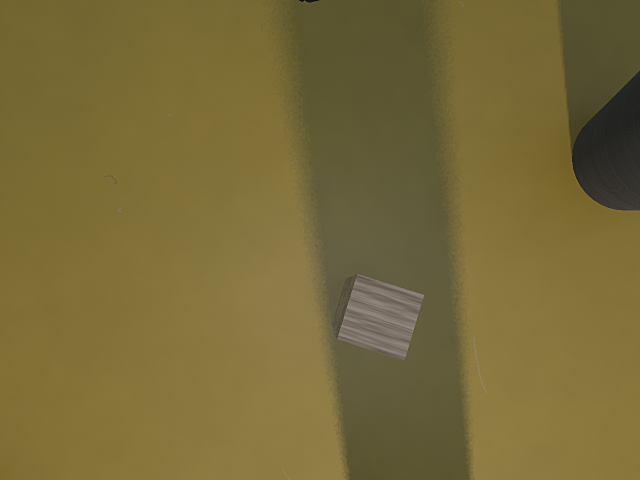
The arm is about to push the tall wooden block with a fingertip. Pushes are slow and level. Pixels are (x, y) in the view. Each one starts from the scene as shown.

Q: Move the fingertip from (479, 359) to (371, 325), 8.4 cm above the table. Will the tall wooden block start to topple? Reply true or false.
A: true

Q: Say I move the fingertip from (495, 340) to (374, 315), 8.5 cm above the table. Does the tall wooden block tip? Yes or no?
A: Yes
